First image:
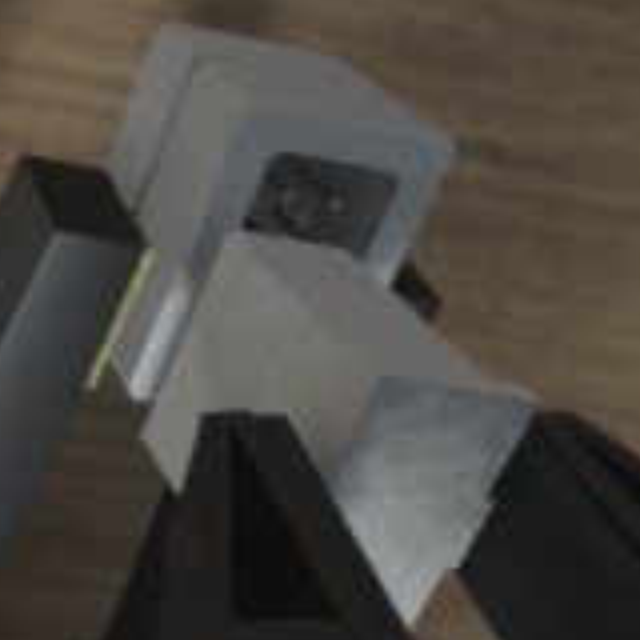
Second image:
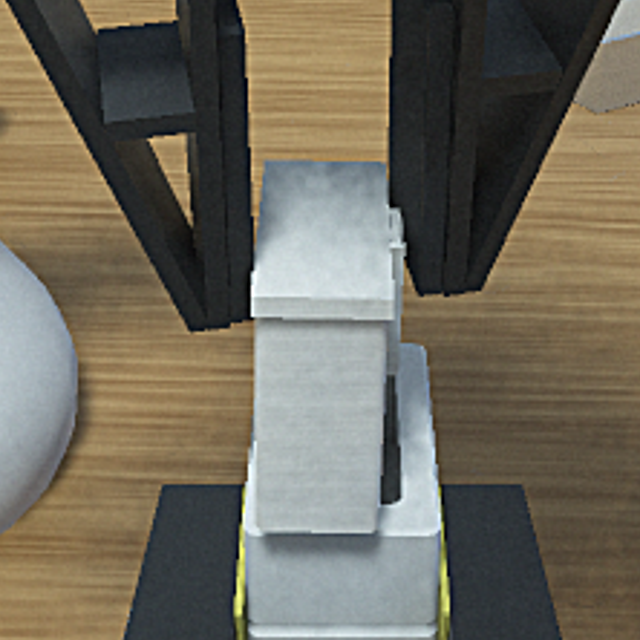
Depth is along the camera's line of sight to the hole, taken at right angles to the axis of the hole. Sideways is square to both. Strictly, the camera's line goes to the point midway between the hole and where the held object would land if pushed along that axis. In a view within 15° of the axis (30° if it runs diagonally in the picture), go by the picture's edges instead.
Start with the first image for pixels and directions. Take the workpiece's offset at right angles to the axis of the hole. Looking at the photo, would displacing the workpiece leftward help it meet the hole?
No
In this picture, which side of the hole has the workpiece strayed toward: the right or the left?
It has strayed toward the left.
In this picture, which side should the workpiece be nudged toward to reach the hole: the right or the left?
It should be nudged toward the right.
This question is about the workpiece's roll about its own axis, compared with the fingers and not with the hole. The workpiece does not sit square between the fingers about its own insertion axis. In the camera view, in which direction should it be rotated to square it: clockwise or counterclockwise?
Counterclockwise
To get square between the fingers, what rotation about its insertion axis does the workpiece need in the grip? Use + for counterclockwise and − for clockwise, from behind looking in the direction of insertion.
11°
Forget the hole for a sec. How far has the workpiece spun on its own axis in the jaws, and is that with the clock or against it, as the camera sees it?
11 degrees with the clock
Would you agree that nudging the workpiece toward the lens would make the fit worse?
No
